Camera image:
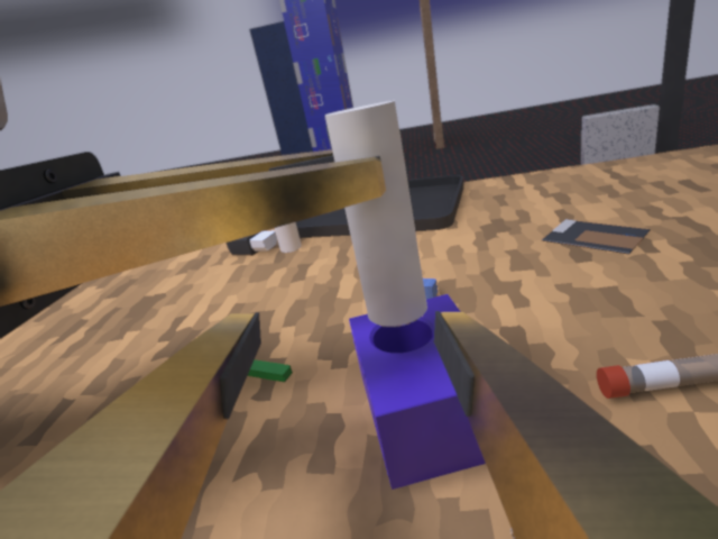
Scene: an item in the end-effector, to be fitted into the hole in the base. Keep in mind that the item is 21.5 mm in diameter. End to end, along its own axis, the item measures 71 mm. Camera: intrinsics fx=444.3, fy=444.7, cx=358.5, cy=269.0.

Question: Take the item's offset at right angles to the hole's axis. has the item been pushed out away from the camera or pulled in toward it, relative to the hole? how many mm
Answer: pulled in toward the camera, 5.7 mm

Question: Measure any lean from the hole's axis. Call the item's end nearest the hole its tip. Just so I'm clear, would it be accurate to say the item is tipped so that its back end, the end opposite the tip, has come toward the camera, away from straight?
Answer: No

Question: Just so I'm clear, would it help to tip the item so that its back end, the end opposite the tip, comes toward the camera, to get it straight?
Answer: Yes

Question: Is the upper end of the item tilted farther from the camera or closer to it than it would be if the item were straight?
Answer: farther
